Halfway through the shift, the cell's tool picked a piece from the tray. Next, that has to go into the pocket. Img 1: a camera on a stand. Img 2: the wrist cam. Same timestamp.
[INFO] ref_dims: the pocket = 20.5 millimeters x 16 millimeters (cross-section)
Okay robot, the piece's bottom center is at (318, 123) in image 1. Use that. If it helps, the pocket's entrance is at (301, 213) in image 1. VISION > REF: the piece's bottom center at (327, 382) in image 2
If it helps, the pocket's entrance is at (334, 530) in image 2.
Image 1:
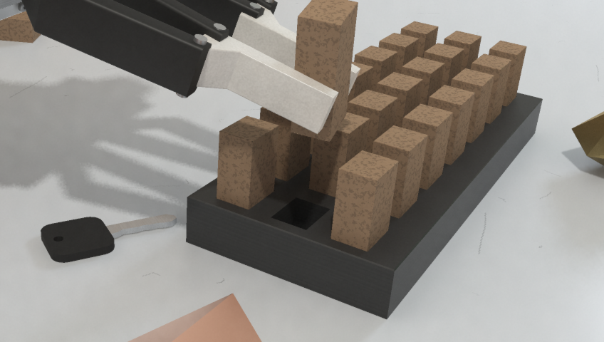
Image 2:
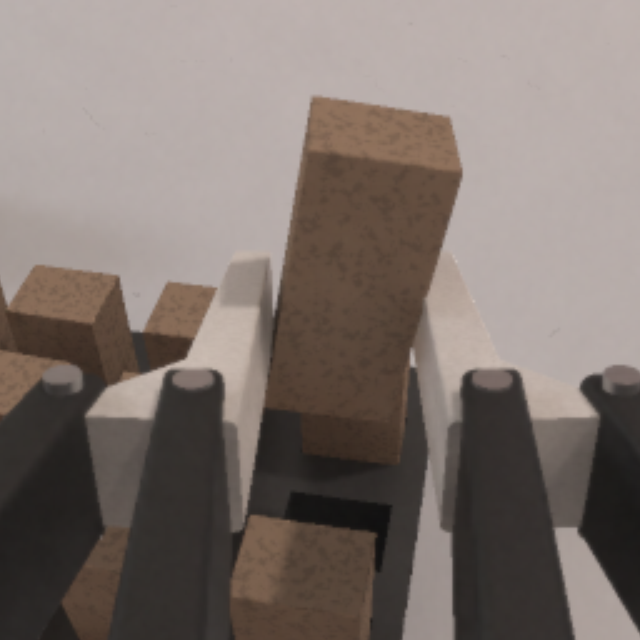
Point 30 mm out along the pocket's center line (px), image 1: (307, 144)
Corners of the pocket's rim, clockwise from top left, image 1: (270, 217), (296, 197), (330, 209), (306, 230)
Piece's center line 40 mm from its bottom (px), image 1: (327, 27)
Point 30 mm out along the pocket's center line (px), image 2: (333, 433)
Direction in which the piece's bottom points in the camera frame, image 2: [-0.16, 0.81, 0.56]
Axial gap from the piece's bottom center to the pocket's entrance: 0.039 m
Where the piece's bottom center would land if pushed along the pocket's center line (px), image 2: (329, 516)
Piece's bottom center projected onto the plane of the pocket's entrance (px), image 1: (309, 214)

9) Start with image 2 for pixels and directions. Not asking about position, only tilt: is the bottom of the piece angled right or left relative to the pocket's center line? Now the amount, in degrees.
Left, 9.9°

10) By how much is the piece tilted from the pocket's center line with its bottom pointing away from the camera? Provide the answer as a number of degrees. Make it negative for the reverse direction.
-1.8

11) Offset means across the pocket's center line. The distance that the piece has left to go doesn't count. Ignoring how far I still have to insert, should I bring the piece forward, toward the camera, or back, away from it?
I should bring it forward.

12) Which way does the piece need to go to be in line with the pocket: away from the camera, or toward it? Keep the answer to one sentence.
It needs to go toward the camera.

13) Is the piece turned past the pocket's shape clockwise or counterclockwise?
counterclockwise

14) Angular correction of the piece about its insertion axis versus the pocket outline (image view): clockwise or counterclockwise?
clockwise
